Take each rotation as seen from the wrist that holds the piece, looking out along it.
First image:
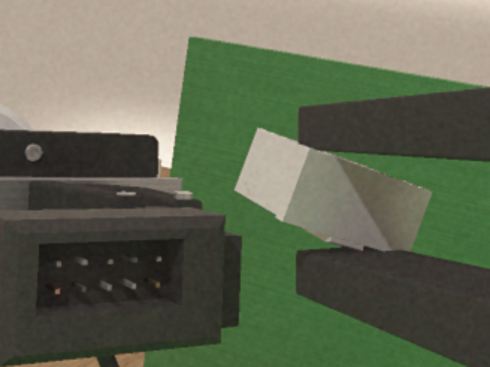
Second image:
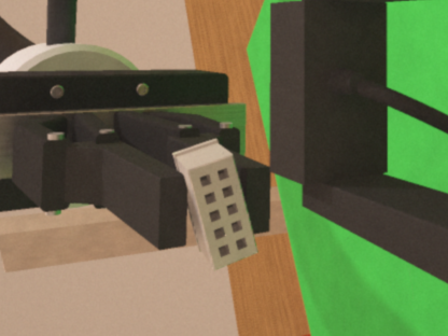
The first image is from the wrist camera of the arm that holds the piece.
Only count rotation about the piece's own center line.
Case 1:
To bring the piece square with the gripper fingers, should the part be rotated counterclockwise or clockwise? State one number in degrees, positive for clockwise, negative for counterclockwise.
-16.3
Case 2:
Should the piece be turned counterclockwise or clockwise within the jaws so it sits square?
Counterclockwise
